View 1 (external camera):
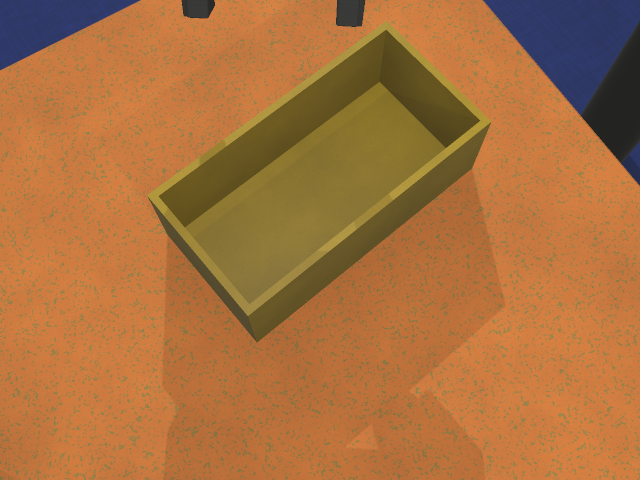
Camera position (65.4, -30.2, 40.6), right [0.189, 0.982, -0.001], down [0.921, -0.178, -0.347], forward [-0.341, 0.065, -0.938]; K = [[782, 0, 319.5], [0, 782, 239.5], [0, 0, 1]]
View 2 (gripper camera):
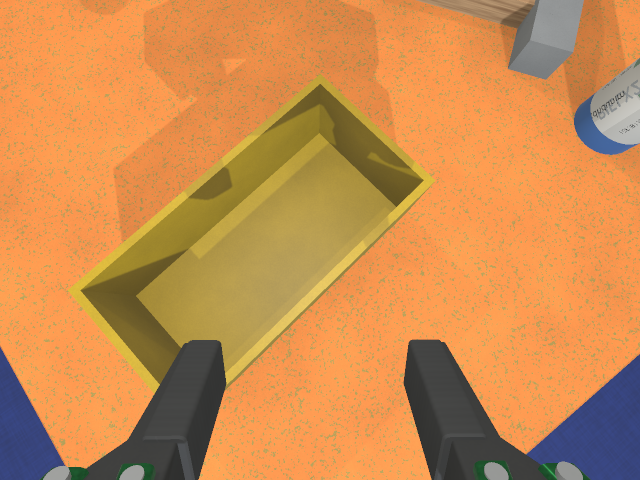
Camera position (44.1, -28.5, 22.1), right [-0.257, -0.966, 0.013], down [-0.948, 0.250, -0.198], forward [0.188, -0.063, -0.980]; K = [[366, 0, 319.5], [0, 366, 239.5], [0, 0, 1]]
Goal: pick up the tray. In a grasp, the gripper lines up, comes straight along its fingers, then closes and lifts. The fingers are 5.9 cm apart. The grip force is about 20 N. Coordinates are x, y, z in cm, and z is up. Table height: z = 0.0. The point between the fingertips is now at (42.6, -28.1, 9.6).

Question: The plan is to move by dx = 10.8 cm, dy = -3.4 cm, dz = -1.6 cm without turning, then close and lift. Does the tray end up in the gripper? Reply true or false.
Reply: false

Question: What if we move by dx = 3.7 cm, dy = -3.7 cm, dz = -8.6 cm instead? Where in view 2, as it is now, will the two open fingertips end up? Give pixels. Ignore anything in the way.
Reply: (308, 261) and (410, 261)

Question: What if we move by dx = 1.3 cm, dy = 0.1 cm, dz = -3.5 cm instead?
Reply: (234, 322) and (373, 322)
